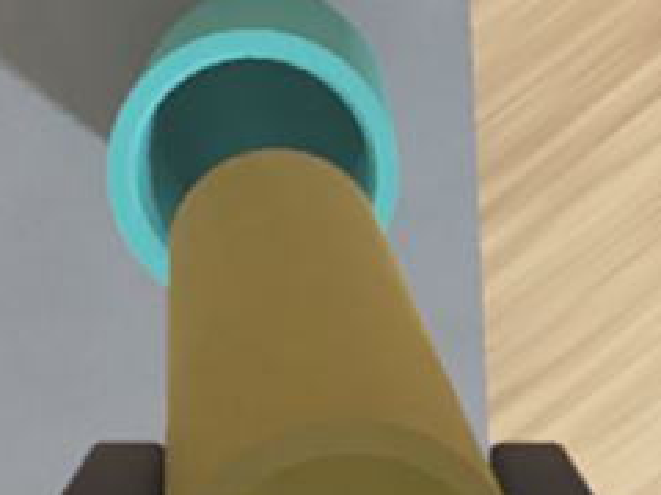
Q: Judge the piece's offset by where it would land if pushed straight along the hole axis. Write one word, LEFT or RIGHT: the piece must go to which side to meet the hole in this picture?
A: LEFT

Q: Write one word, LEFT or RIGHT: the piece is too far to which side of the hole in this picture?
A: RIGHT

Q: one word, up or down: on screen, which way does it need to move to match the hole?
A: up

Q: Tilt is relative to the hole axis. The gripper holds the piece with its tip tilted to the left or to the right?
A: The tip is tilted to the left.

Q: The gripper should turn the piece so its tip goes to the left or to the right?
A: So the tip goes to the right.
